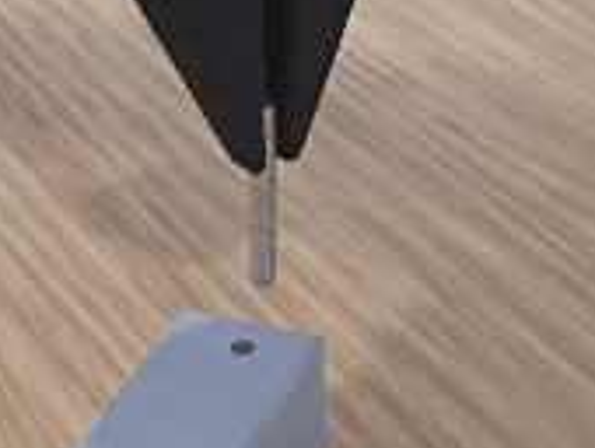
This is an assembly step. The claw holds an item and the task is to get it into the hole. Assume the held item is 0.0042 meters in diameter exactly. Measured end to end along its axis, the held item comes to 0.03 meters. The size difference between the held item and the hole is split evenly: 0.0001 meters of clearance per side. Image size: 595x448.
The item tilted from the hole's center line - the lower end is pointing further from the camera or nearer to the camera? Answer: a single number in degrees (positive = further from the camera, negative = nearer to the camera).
-2

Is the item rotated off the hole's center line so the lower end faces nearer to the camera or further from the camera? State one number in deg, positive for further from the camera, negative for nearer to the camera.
-2

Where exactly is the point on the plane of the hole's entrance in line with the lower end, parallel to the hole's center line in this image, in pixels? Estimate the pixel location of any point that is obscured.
(265,342)

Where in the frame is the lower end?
(262,287)

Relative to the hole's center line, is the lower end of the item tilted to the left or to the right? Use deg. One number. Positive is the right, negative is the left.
-3

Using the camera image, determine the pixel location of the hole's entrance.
(242,347)

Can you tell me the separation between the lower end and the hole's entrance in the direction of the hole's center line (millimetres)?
11
